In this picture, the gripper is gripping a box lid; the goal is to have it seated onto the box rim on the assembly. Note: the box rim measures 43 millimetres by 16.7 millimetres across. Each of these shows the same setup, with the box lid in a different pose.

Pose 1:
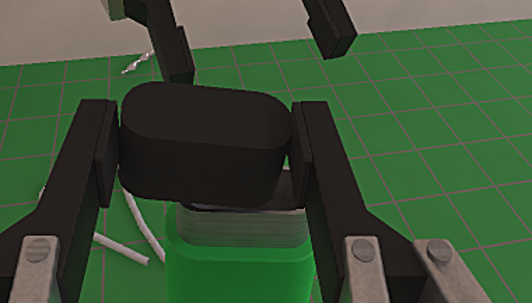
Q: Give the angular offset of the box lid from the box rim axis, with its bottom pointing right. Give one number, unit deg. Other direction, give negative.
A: -6

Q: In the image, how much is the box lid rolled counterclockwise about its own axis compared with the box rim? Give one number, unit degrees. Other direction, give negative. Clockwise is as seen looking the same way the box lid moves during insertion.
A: +1

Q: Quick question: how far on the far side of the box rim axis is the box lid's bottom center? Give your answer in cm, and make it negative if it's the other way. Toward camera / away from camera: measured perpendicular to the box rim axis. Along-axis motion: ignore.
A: -0.2
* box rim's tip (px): (245, 188)
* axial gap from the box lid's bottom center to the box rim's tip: 0.8 cm

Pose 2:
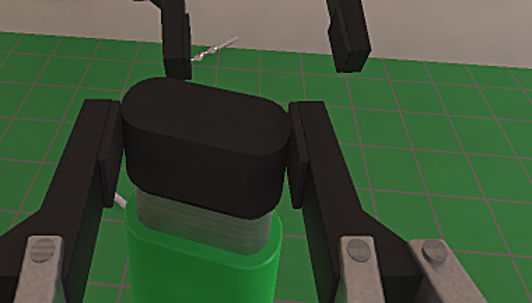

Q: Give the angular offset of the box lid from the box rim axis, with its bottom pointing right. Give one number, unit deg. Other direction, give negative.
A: 0

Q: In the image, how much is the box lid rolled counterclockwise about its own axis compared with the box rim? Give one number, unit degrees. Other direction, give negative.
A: 0

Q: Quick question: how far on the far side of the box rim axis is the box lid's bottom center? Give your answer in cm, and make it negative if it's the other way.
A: 0.0
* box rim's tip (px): (203, 182)
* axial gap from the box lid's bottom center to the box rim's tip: 0.4 cm

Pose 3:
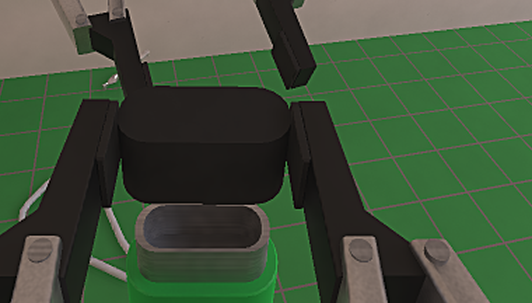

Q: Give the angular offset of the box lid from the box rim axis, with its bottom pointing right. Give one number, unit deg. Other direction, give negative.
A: 0

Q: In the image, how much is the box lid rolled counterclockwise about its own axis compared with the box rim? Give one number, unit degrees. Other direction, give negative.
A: 0

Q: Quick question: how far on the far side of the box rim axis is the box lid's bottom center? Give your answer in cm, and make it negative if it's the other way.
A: 0.0
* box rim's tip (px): (202, 225)
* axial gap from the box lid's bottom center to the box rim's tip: 2.5 cm

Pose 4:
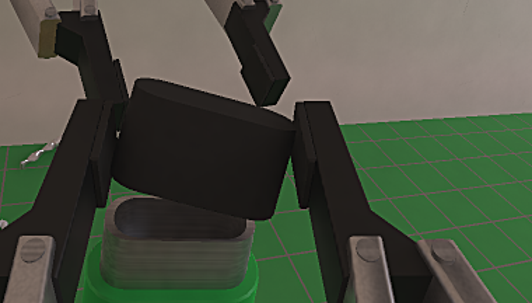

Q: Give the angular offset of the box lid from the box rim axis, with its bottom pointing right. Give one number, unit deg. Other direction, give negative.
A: -7

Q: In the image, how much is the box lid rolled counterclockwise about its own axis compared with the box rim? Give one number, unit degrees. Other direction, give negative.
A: -6

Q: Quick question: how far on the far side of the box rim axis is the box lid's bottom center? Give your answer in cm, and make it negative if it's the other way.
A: -0.2
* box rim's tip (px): (181, 217)
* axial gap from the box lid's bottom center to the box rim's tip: 1.1 cm
